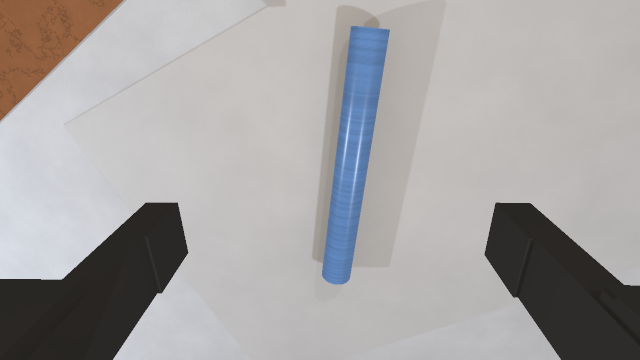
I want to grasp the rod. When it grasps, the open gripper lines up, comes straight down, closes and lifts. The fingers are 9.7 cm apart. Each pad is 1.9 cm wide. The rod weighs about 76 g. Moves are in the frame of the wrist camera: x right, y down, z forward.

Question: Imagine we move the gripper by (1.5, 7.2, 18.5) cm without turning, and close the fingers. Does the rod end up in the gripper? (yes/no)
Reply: no
